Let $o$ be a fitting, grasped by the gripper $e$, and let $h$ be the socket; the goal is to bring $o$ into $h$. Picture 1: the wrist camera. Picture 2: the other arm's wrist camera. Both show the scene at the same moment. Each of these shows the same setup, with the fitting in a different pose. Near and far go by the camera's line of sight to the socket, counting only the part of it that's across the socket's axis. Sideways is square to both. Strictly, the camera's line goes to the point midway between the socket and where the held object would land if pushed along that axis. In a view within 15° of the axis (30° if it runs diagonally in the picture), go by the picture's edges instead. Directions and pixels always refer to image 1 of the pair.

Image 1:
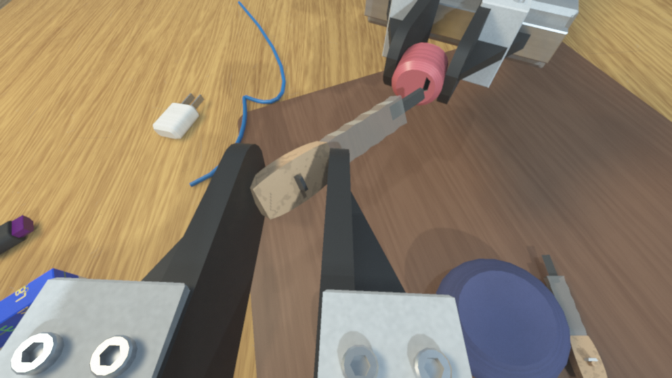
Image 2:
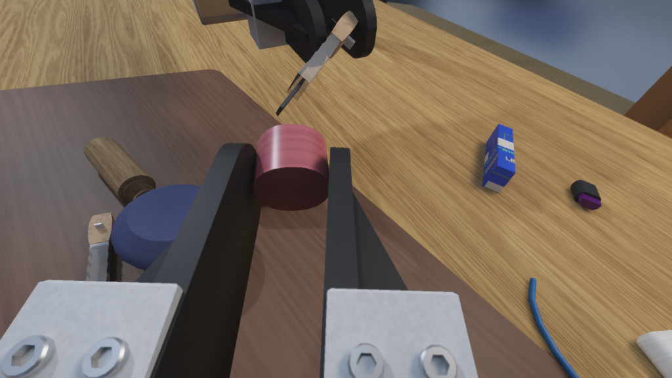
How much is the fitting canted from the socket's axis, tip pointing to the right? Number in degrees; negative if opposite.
24.4
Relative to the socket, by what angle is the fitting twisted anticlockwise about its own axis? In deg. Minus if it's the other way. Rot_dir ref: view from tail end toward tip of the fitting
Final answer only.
31.2

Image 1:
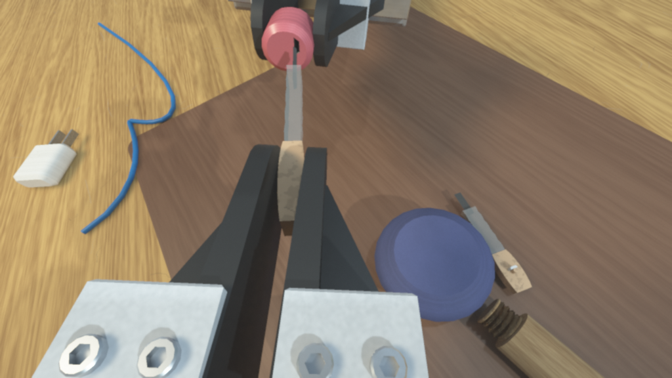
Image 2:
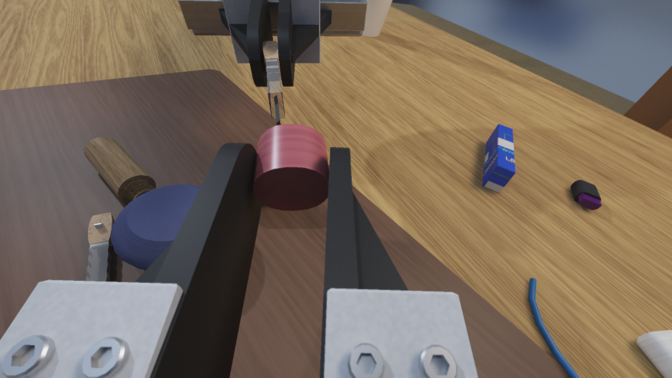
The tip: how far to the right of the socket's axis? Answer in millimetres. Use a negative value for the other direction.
0.0
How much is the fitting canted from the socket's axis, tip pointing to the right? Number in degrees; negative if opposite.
-8.5
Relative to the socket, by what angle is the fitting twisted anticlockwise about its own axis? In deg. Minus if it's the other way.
0.0
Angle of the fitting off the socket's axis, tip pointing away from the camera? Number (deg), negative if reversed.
-6.7

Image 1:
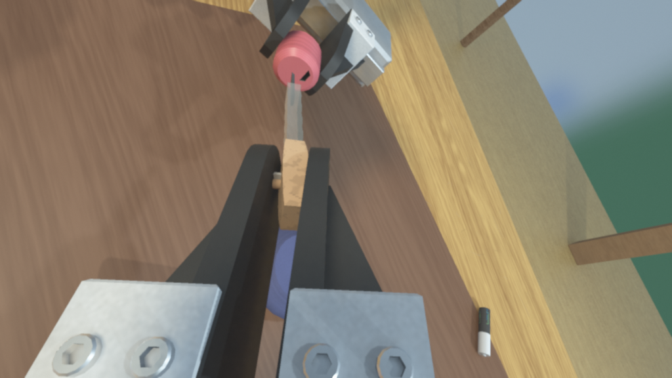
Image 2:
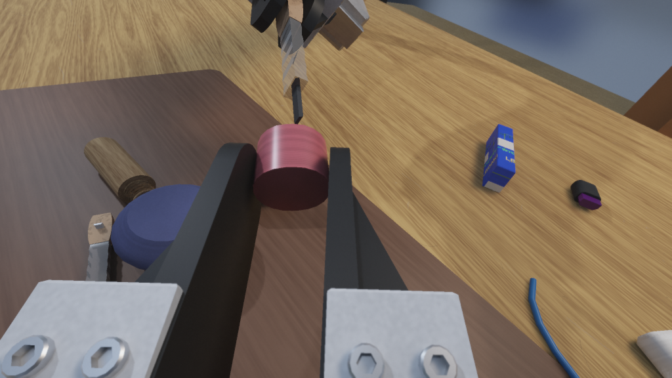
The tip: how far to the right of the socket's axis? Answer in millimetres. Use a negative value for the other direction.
-4.6
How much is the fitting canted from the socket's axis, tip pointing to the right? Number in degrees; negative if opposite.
-6.3
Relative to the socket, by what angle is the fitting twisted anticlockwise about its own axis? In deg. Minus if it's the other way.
29.2
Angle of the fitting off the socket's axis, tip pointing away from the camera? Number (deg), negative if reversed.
6.7

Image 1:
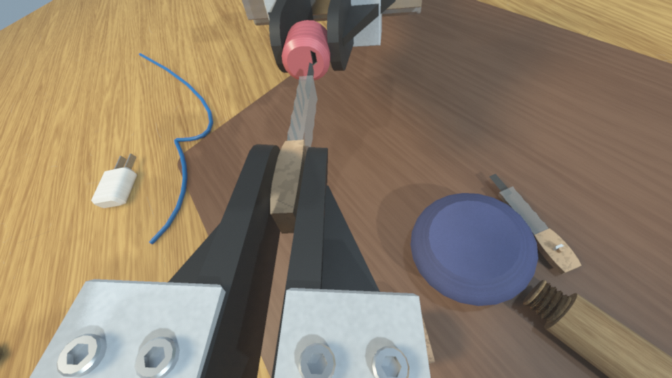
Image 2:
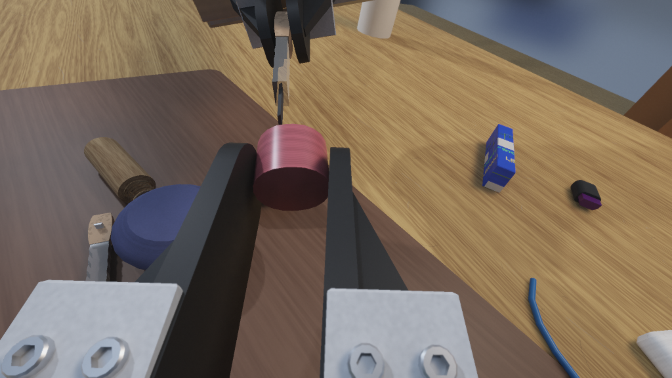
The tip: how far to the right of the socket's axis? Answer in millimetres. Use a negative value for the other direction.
-0.1
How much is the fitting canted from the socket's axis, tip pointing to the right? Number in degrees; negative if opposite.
-0.1
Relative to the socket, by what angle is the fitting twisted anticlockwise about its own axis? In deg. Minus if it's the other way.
0.0
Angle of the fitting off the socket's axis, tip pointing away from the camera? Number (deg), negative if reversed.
-0.1
